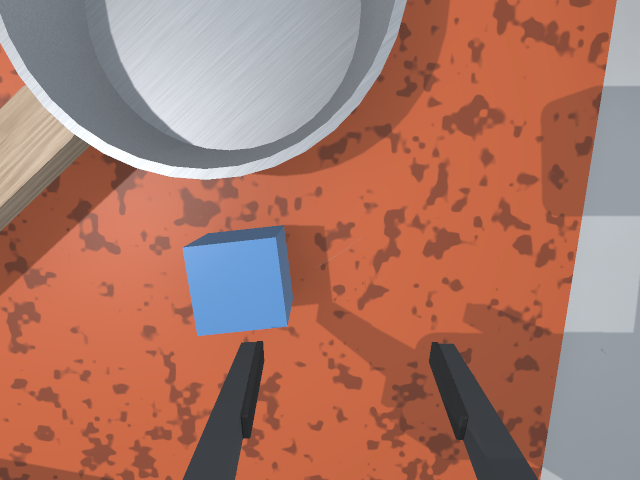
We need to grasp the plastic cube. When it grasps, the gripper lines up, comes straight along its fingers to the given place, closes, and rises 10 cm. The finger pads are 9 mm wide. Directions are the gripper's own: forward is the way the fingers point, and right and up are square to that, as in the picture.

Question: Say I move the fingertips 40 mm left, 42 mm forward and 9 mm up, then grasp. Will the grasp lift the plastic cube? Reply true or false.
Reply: true

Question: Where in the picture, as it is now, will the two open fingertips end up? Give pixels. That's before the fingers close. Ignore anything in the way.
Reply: [182, 266] and [314, 267]
